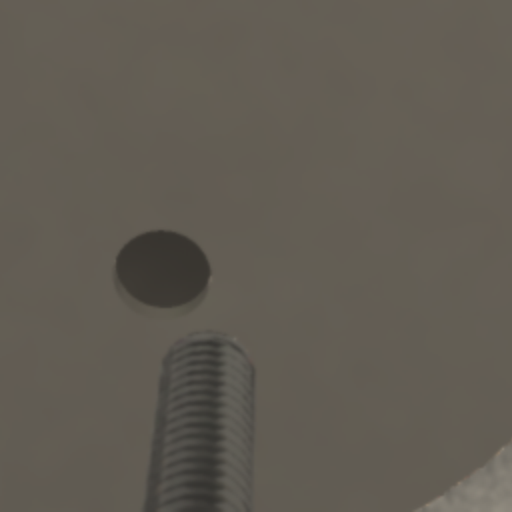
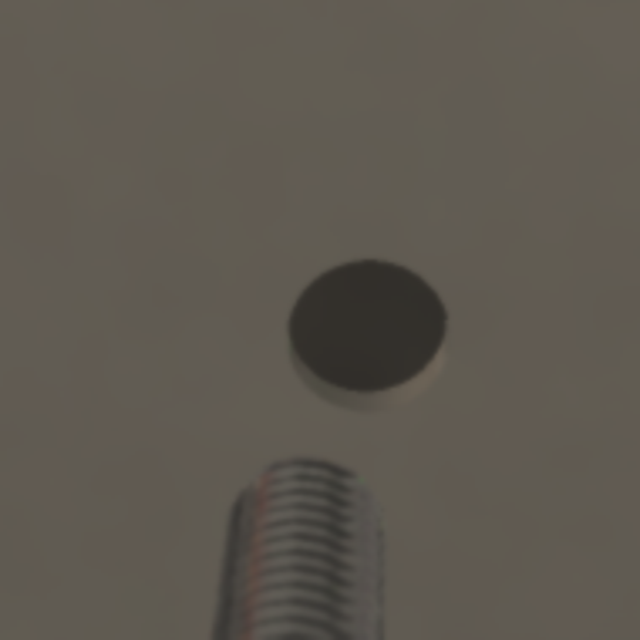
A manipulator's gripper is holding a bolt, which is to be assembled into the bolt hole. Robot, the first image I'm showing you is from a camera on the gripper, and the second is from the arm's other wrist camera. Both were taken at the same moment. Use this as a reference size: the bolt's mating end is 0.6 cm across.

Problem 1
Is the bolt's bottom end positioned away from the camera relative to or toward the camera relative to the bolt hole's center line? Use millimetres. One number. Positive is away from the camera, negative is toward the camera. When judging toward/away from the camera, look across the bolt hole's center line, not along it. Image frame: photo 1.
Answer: 1.3

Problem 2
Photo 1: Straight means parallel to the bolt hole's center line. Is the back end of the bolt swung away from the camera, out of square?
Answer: Yes

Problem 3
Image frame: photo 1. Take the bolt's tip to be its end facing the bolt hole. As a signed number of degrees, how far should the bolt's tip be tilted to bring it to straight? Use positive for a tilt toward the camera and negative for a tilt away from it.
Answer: -3°
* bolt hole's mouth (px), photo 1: (161, 275)
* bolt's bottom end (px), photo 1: (208, 370)
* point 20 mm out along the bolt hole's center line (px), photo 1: (130, 457)
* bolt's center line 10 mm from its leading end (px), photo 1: (200, 480)
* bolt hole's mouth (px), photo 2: (368, 336)
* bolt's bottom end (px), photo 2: (306, 525)
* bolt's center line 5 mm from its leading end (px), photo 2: (300, 604)
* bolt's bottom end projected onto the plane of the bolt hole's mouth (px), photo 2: (305, 406)
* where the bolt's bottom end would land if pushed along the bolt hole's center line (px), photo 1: (214, 299)

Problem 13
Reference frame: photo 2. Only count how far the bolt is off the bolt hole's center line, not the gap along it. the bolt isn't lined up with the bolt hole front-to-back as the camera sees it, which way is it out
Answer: back, away from the camera

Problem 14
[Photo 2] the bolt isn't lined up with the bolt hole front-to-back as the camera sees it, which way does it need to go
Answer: forward, toward the camera
